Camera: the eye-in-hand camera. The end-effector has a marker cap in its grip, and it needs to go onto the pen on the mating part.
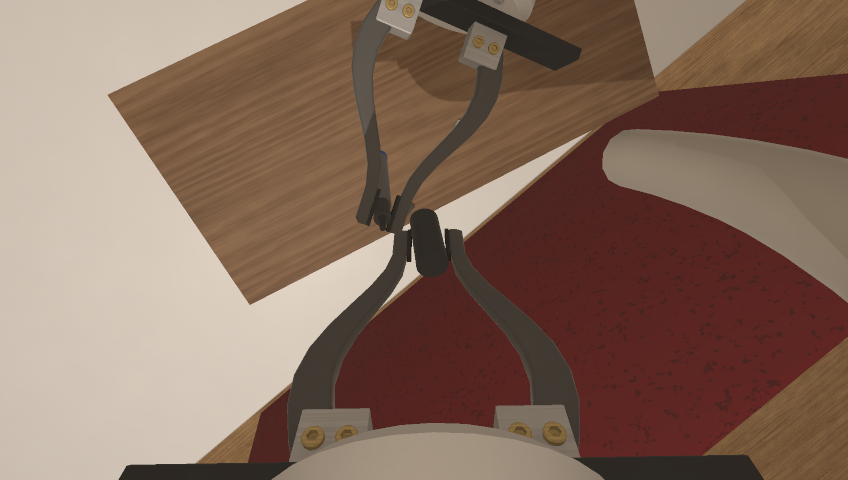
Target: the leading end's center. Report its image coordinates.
(423, 220)

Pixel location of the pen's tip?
(382, 228)

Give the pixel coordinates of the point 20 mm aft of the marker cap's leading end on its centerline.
(429, 247)

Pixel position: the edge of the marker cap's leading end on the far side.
(424, 231)

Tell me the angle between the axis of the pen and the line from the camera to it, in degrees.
32°

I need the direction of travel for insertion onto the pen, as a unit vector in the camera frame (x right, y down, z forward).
[-0.10, -0.54, 0.84]

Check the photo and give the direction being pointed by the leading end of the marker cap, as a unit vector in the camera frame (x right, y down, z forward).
[-0.11, -0.60, 0.80]

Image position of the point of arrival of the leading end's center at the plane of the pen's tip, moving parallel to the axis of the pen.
(423, 216)

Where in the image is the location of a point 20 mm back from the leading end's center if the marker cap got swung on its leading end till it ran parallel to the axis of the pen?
(429, 244)

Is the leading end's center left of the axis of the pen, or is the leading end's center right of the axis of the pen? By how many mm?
Right, 18.9 mm

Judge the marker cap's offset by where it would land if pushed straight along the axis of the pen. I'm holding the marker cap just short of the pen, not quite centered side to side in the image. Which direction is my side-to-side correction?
Leftward.

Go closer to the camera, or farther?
Farther.

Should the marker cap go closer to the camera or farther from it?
Farther

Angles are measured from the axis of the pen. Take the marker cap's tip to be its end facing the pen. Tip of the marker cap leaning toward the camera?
Yes

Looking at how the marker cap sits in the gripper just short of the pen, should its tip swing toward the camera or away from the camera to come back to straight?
Its tip should swing 4° away from the camera.

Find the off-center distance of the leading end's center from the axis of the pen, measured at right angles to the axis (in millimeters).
19.2 mm
